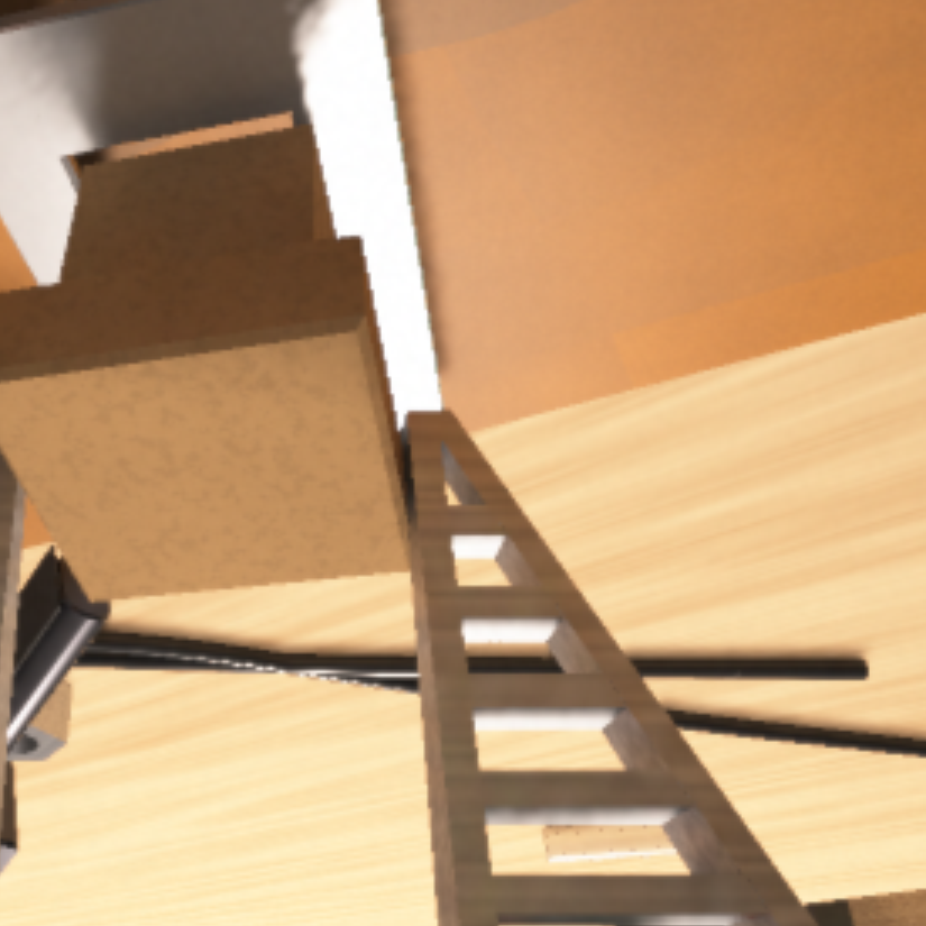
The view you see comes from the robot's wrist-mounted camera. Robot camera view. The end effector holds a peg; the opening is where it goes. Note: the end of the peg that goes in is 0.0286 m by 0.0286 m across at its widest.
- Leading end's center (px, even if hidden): x=224, y=232
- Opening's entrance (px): x=206, y=221
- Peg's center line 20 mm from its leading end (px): x=216, y=339
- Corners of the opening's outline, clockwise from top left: x=66, y=159, x=290, y=117, x=331, y=276, x=136, y=307
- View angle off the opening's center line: 45°
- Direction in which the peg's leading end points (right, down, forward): [0.05, -0.76, 0.65]
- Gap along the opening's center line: 4.5 mm
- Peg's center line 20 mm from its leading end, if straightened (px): x=221, y=353
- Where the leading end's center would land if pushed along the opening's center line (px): x=225, y=207

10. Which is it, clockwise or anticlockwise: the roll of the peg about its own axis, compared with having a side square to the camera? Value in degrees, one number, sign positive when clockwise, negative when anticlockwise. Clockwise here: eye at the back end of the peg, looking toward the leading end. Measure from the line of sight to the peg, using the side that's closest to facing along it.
-17

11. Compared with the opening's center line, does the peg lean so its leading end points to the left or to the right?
Right

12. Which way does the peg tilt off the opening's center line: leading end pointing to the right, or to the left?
Right

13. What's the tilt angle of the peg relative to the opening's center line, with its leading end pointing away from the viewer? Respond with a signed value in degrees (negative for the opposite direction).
7

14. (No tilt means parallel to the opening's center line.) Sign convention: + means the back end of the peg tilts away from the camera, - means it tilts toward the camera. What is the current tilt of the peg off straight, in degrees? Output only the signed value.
-7

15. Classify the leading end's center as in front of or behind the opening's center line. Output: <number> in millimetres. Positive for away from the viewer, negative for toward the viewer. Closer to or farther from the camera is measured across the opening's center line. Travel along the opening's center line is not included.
-2.7

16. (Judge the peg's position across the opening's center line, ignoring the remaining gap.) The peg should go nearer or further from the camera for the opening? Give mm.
Further, 2.7 mm.

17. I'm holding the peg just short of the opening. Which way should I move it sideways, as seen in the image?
Left.

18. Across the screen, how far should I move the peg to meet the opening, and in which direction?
2.5 mm to the left

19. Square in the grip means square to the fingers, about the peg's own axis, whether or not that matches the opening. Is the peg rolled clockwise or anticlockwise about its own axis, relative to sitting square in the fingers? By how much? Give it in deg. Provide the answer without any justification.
14° anticlockwise
